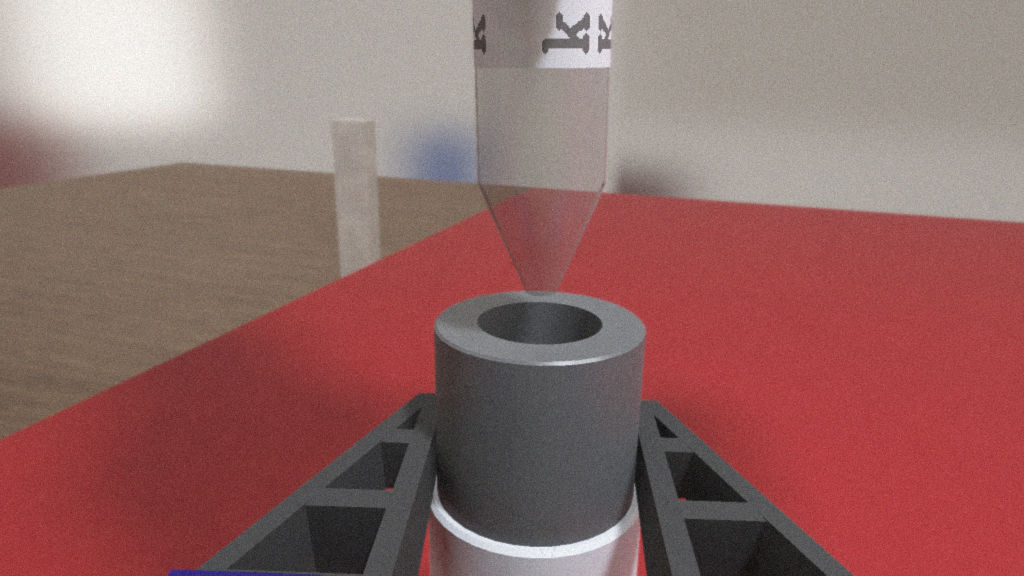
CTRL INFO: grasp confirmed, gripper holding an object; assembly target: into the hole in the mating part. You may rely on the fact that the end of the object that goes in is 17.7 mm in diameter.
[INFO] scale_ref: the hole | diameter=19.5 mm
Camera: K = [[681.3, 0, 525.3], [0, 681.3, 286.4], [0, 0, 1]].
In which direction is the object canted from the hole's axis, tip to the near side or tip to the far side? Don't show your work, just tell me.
Far side
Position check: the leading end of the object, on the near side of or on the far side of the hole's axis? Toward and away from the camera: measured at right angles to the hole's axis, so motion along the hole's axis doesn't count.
Near side
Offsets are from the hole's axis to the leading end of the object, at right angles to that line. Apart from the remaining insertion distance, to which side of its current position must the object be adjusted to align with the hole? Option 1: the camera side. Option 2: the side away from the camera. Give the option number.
2
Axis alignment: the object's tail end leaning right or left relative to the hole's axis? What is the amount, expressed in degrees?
Left, 1°
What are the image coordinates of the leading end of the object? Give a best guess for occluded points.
(541,291)
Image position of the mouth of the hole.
(539,321)
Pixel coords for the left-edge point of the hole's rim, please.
(477,319)
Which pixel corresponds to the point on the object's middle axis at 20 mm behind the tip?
(541,152)
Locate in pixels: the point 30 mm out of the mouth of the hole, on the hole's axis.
(545,124)
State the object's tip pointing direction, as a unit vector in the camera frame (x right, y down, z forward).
[0.00, 0.95, 0.32]
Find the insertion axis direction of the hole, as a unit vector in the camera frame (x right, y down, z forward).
[-0.02, 0.96, 0.29]
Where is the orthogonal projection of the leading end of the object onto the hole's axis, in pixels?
(540,280)
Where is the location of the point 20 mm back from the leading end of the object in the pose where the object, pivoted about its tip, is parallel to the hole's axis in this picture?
(545,152)
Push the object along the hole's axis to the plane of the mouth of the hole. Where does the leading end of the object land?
(540,333)
